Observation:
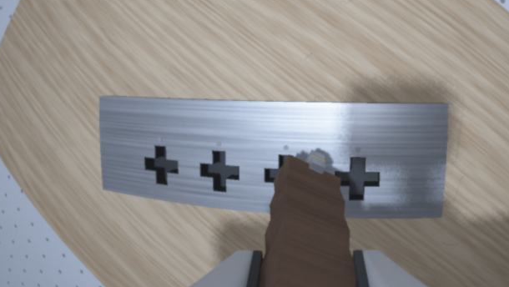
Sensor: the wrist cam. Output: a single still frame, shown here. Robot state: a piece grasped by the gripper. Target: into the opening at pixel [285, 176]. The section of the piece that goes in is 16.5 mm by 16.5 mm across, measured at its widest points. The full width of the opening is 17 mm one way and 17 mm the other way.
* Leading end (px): (307, 169)
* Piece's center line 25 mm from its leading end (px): (307, 207)
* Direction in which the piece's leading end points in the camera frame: [0.01, -0.23, 0.97]
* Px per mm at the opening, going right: 2.5
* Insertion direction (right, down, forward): [0.14, 0.03, 0.99]
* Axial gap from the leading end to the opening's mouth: 8 mm
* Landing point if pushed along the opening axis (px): (309, 164)
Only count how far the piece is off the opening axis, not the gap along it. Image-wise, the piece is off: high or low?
High
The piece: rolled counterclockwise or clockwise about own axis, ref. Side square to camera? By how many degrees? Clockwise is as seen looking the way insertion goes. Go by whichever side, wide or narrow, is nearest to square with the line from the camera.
28° clockwise
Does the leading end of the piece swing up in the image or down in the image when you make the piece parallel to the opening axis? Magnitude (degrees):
15° down
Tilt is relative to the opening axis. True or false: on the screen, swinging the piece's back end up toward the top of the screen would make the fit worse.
False
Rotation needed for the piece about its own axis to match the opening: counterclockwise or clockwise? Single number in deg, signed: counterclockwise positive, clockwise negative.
28
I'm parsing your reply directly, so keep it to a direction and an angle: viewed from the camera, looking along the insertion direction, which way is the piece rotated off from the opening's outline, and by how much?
clockwise 28°
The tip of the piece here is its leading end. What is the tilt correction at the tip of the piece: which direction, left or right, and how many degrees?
Right, 7°
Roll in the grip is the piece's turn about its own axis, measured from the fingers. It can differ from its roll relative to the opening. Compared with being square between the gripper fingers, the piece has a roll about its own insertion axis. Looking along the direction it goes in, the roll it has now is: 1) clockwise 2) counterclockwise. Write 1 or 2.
1
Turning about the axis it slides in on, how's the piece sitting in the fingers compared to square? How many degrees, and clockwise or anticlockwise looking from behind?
28 degrees clockwise
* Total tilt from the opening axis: 17°
